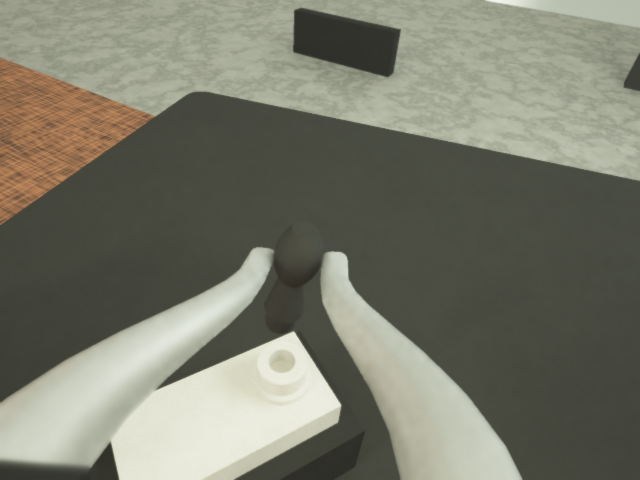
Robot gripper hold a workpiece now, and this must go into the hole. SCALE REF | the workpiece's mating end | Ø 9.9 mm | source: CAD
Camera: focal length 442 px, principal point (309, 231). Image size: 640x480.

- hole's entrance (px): (281, 361)
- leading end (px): (279, 322)
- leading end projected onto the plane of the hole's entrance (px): (279, 372)
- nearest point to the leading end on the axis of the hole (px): (282, 310)
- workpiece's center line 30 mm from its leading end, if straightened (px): (280, 254)
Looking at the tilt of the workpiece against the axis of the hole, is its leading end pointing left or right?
left
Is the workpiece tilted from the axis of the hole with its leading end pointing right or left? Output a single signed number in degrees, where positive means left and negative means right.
+10
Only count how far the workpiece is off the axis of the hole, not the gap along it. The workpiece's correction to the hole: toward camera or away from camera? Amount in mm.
Away from camera, 4.9 mm.
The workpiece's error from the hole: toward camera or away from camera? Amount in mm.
Toward camera, 4.9 mm.
